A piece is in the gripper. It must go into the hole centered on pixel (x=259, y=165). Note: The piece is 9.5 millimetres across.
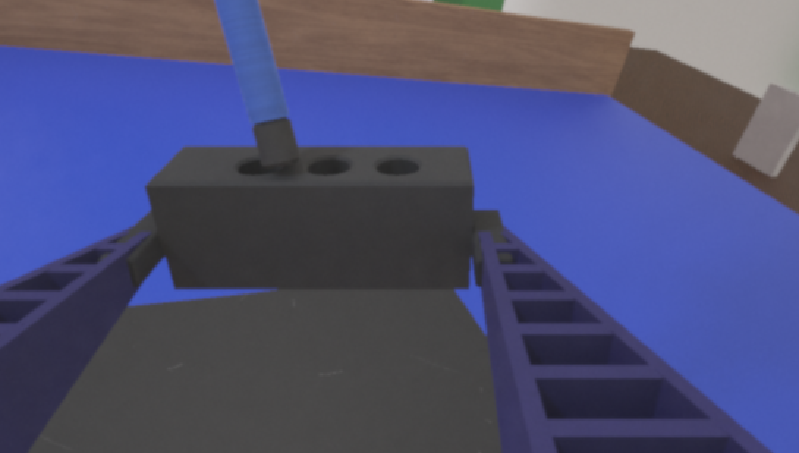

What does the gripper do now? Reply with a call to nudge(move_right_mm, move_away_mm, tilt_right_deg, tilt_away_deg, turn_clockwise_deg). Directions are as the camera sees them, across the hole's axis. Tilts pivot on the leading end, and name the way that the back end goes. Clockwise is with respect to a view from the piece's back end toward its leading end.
nudge(-5.6, 5.6, 7, -19, 0)
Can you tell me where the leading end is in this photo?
(282, 164)
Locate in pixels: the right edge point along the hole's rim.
(281, 162)
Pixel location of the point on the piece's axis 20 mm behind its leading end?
(259, 82)
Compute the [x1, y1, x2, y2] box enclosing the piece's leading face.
[267, 161, 297, 168]
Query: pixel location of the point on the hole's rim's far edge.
(258, 156)
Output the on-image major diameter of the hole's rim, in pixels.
45
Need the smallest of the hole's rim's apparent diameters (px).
17
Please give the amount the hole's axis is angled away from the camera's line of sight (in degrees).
67
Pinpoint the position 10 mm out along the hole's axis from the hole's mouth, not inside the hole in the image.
(253, 127)
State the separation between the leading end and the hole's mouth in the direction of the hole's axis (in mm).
1.7
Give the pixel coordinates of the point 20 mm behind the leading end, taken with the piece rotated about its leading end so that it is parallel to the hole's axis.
(270, 83)
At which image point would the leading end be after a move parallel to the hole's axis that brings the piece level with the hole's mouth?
(283, 171)
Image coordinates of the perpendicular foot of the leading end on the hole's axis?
(258, 158)
